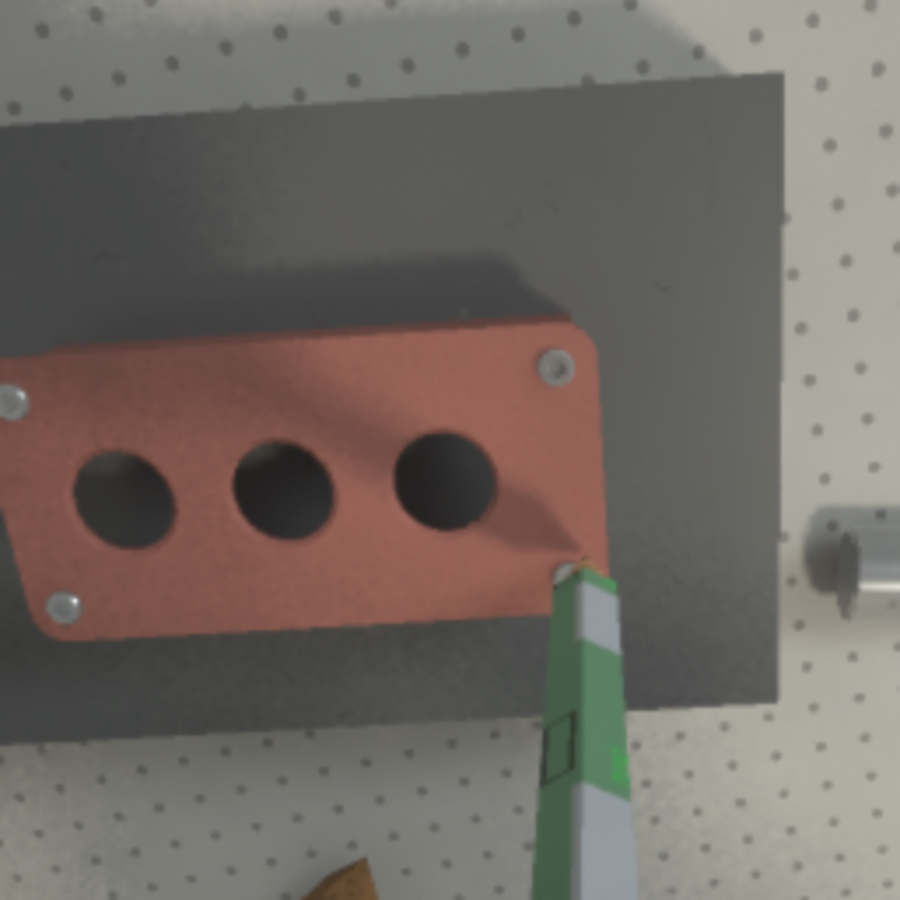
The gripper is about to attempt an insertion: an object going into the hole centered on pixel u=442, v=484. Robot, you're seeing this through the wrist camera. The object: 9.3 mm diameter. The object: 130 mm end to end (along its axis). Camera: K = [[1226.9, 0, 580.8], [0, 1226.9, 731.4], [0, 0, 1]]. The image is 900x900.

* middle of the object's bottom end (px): (585, 558)
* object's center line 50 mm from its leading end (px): (585, 710)
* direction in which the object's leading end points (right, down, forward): [0.00, -0.44, 0.90]
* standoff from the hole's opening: 2.5 mm
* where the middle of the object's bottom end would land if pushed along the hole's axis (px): (585, 553)
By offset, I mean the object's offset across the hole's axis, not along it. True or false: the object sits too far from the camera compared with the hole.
True
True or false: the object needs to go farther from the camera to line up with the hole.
False
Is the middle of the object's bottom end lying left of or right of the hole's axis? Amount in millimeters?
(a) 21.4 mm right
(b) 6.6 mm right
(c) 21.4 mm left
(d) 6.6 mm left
a
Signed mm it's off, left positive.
-21.4 mm
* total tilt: 0.2 degrees
